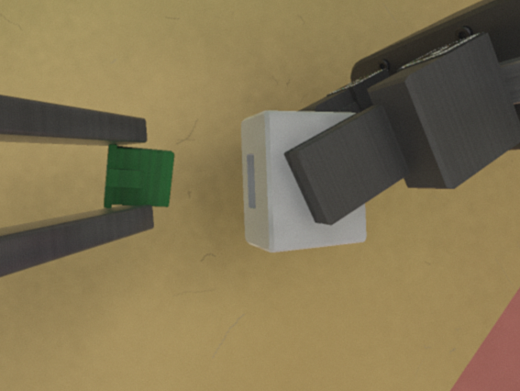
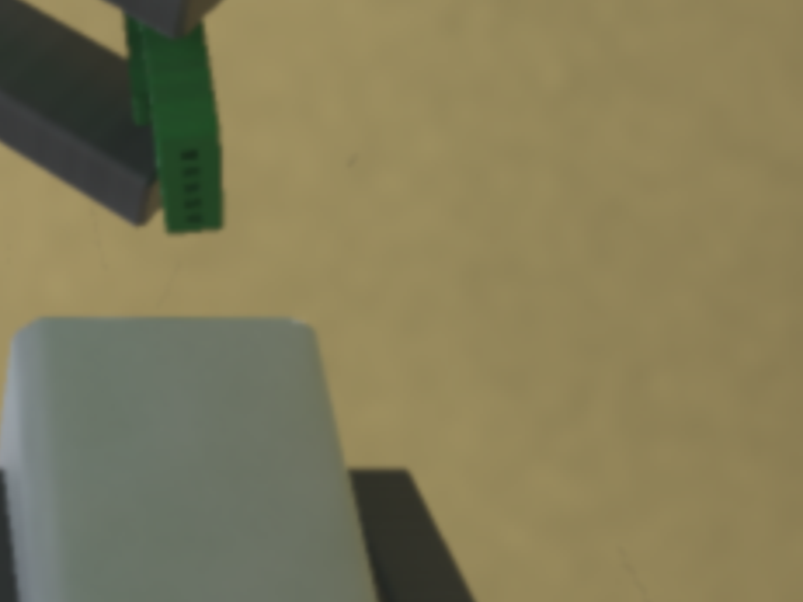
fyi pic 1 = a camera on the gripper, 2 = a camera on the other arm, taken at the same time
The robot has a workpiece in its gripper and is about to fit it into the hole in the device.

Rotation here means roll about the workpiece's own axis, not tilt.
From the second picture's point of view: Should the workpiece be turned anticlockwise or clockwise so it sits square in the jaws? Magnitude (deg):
12° clockwise

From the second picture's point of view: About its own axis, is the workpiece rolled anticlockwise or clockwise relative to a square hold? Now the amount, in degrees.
12° anticlockwise

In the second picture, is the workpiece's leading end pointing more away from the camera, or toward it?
Toward

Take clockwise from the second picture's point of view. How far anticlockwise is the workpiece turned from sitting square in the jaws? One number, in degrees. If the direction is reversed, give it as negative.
+12
